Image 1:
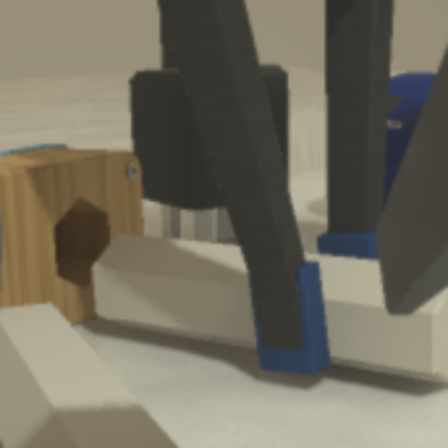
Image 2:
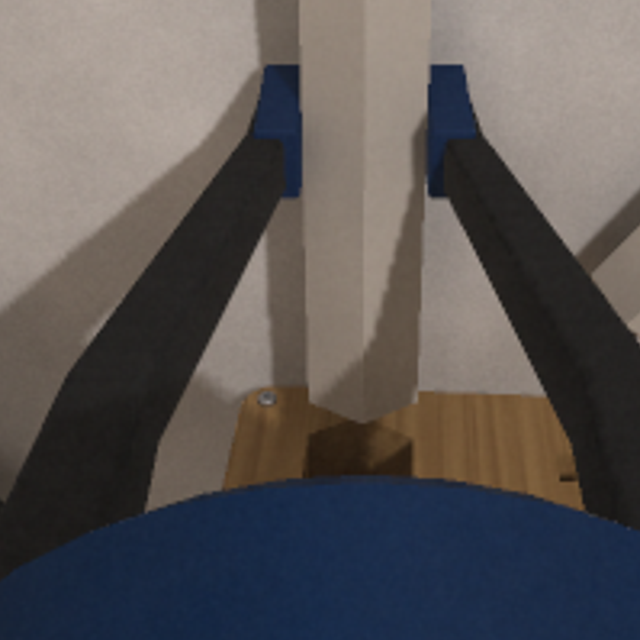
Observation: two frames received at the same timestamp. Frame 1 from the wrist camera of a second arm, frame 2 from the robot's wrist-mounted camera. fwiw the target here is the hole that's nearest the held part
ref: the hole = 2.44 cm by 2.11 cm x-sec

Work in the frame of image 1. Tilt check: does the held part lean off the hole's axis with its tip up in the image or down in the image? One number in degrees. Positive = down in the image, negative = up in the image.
0

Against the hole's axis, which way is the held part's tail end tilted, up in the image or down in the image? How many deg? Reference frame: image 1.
0 deg

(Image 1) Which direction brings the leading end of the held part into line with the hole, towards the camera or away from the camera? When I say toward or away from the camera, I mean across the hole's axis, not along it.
Towards

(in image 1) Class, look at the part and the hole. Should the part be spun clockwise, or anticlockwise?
clockwise

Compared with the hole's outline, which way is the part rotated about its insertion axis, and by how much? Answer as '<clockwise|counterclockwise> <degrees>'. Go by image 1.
counterclockwise 3
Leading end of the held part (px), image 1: [119, 279]
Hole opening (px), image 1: [83, 243]
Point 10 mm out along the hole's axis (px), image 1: [113, 247]
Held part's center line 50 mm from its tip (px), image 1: [294, 305]
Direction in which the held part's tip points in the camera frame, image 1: [-0.76, -0.13, 0.64]
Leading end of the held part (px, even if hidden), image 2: [362, 383]
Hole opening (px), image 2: [358, 459]
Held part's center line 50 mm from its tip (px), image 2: [364, 159]
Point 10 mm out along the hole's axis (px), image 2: [358, 419]
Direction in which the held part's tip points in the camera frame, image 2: [0.00, 0.90, 0.44]
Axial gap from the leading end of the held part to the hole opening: 12 mm
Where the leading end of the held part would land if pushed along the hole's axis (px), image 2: [362, 430]
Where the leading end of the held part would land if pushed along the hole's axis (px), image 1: [84, 274]

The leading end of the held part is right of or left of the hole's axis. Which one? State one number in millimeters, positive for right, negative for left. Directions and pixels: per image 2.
1
